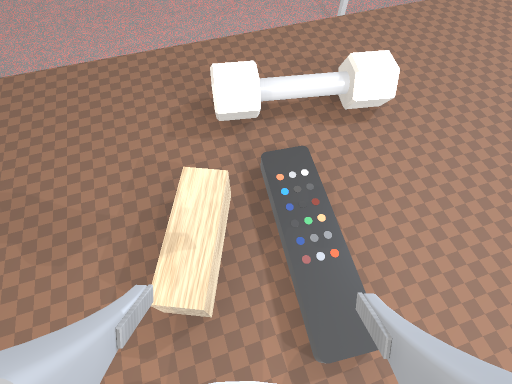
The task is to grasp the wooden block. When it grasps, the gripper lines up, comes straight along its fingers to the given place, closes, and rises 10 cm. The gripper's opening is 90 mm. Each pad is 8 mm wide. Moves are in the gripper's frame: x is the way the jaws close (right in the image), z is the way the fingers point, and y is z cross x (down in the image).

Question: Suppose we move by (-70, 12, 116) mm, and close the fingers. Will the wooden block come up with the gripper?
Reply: Yes

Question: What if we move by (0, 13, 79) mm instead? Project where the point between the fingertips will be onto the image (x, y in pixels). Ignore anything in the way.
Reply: (256, 254)

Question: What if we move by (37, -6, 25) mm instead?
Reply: (325, 263)

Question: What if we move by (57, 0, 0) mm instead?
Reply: (383, 301)

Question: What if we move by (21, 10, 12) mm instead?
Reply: (296, 303)
